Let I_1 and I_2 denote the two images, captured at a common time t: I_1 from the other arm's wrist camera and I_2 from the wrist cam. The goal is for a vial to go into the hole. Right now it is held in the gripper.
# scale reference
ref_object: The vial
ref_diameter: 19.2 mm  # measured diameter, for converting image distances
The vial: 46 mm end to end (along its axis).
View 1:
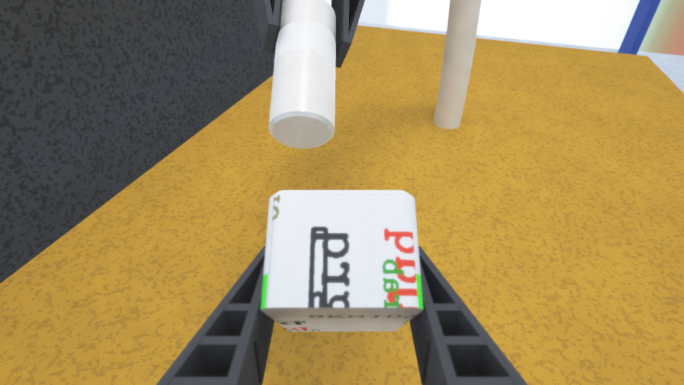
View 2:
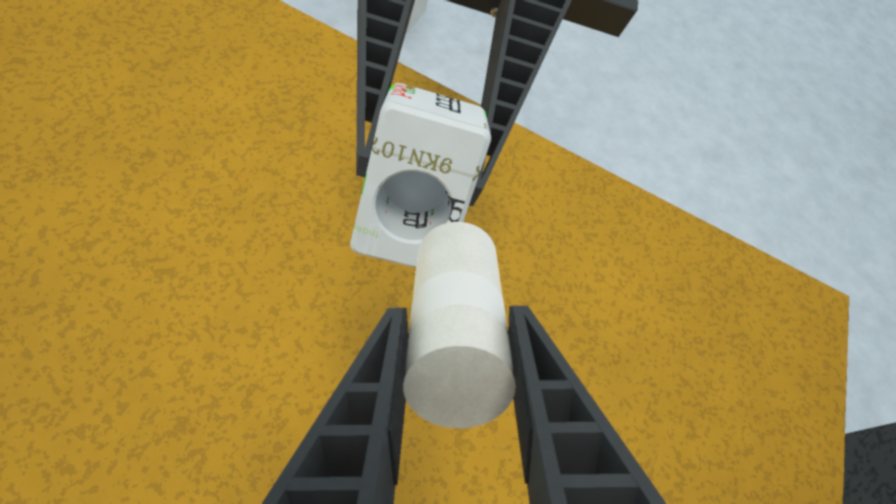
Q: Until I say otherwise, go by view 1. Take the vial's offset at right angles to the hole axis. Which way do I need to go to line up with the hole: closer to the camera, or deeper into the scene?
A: Deeper into the scene.

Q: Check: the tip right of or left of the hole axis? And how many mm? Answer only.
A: Left, 12.0 mm

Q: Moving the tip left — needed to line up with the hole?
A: No

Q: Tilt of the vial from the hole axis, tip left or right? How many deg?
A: 0 degrees

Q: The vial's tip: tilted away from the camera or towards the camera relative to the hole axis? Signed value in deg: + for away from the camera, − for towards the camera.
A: -1

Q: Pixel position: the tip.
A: [301, 133]

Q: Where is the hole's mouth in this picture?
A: [342, 230]

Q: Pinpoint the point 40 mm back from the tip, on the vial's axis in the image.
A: [306, 30]

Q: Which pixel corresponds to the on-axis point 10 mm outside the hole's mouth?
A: [342, 196]

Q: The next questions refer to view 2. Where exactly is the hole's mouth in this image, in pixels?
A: [413, 208]

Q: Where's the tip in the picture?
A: [456, 255]

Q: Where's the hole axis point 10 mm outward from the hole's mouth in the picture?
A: [411, 223]

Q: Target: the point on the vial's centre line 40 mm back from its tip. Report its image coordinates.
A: [458, 366]

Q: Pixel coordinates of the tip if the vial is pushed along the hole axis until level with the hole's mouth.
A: [455, 206]

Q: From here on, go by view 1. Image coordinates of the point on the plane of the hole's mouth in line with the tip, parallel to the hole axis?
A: [297, 225]

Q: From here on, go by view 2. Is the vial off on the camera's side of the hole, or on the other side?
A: the camera's side

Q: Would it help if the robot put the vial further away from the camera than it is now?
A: Yes
